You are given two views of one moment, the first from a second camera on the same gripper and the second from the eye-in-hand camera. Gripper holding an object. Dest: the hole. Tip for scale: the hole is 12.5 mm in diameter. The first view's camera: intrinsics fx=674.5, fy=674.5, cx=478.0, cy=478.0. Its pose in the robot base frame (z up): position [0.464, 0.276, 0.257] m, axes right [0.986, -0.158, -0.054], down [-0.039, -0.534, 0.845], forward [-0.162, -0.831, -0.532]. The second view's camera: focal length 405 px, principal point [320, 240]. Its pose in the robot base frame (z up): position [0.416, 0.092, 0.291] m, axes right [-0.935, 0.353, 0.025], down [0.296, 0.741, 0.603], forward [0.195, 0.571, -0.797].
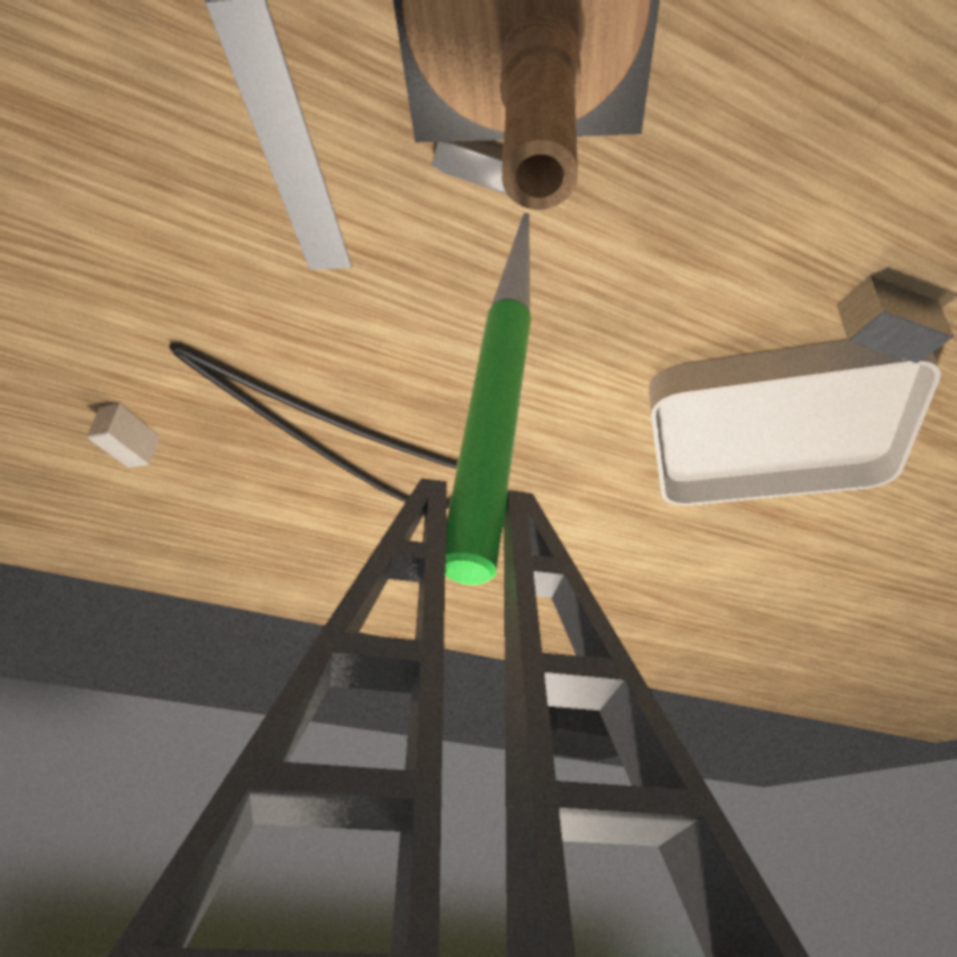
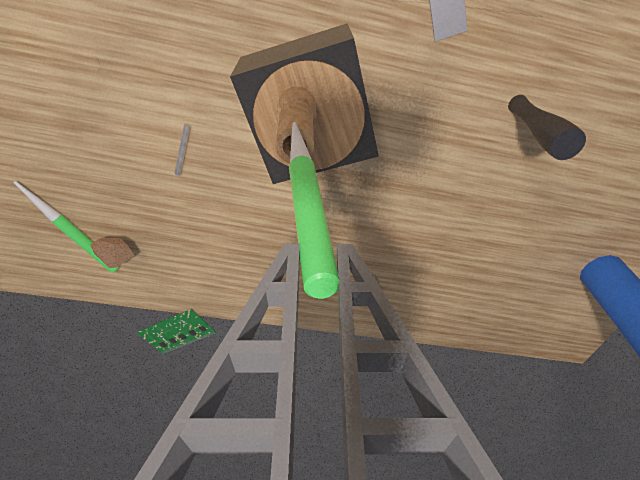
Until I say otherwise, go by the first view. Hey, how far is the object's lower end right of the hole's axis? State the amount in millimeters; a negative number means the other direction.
-3.3

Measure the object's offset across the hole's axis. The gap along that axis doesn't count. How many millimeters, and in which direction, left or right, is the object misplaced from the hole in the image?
3.3 mm, left

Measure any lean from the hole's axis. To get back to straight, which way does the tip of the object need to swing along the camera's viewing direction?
Toward the camera

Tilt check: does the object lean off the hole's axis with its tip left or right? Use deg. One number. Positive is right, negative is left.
5

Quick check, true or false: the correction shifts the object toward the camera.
True

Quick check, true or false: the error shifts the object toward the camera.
False
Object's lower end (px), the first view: [526, 215]
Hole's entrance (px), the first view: [539, 176]
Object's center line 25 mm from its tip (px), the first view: [516, 272]
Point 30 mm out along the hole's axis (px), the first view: [538, 254]
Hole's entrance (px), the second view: [294, 146]
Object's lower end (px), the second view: [294, 123]
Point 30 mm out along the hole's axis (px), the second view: [292, 174]
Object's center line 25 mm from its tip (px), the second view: [298, 147]
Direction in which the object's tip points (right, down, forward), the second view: [-0.12, -0.64, 0.76]
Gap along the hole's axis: 0.3 mm
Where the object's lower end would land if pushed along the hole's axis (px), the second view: [294, 123]
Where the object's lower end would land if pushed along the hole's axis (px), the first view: [526, 215]
